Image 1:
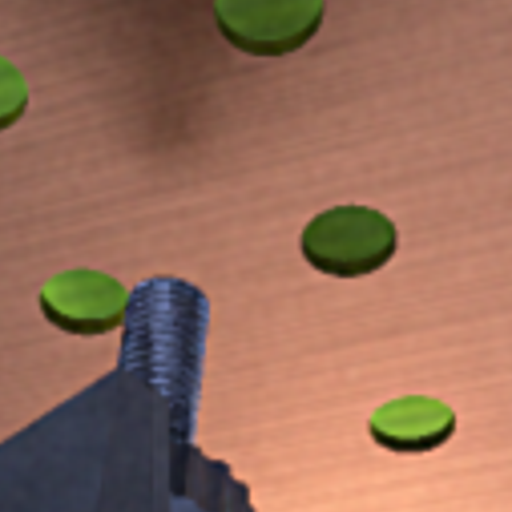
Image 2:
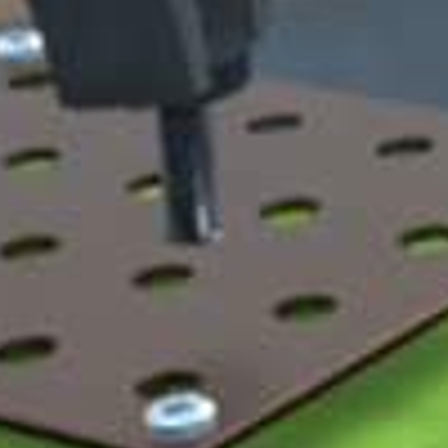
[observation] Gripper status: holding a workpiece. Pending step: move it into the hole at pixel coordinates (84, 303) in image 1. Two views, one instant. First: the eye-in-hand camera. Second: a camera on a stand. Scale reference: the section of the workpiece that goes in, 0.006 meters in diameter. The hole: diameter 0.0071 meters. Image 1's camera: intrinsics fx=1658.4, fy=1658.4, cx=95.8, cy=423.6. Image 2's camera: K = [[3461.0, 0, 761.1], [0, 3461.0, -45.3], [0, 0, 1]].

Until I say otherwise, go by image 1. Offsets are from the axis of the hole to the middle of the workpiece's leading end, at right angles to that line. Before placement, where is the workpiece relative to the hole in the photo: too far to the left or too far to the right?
It's too far to the right.
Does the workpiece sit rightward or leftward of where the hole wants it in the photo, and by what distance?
Rightward, 6.1 mm
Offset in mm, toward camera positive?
9.1 mm
